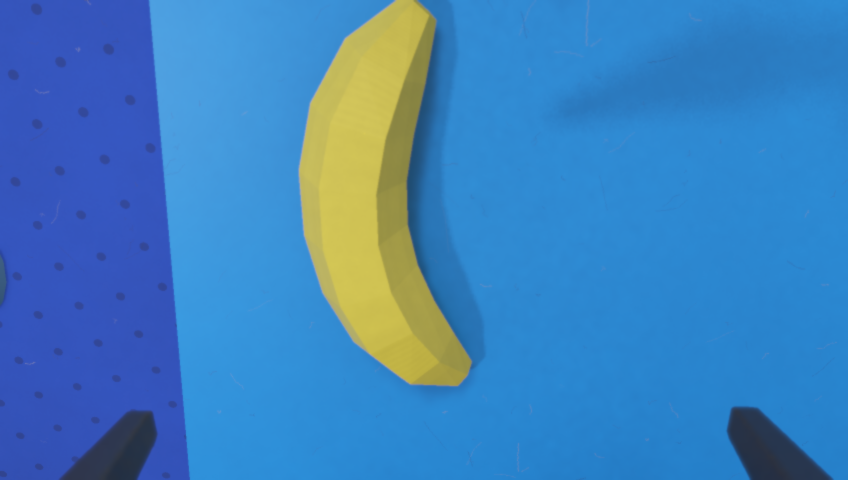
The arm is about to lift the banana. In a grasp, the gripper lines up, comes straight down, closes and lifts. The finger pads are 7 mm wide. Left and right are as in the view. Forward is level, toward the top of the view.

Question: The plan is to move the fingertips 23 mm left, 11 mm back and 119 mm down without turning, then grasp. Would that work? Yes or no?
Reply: Yes
